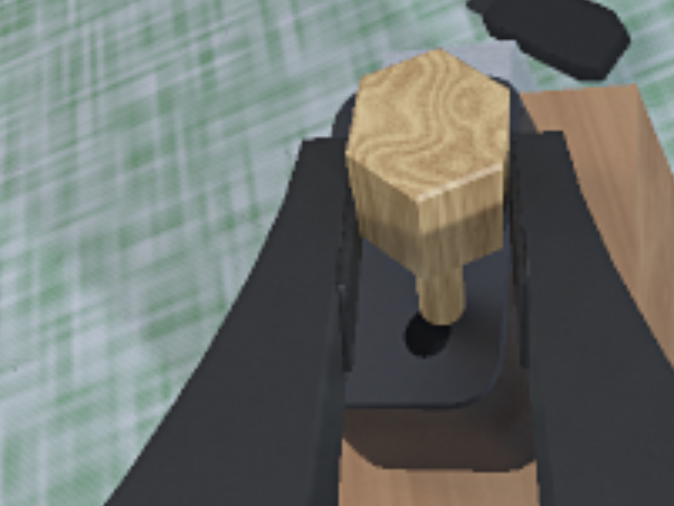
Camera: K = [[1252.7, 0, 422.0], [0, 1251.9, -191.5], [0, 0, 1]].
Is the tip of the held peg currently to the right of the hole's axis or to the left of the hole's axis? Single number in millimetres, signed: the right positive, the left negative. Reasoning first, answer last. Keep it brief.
Tip at (441, 303), hole at (427, 332)
Gap along the axis ≈ 2.6 mm
Pushed straight in, it lands at (448, 311)
Its miss has a component of 21.0 px to the right
Scale that way ≈ 7.07 px/mm
Offset = 21.0 / 7.07 = 3.0 mm
=> +3.0
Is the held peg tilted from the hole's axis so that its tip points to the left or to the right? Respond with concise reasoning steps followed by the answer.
Tip at (441, 303)
30 mm back along its center line: (434, 189)
If it were straight, that would be at (361, 197)
The difference has a component of 69.7 px to the right
At about 8.06 px/mm, that's 69.7 / 8.06 = 8.6 mm
Its top leans asin(8.6 / 30) = 17° that way, so its tip points to the left
=> Left
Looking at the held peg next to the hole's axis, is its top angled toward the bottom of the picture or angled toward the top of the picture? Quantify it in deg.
0 deg
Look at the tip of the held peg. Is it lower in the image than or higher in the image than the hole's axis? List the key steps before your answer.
Tip at (441, 303), hole at (427, 332)
Gap along the axis ≈ 2.6 mm
Pushed straight in, it lands at (448, 311)
Its miss has a component of 18.8 px toward the top of the picture
Scale that way ≈ 7.3 px/mm
Offset = 18.8 / 7.3 = 2.6 mm
=> Higher
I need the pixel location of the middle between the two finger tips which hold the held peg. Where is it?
(434, 167)
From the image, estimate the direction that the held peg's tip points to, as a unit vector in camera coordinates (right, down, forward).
[0.04, 0.72, 0.69]
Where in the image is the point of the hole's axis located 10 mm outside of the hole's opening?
(402, 302)
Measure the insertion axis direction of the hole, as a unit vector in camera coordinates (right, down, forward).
[0.33, 0.68, 0.66]
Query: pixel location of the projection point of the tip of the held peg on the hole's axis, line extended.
(421, 325)
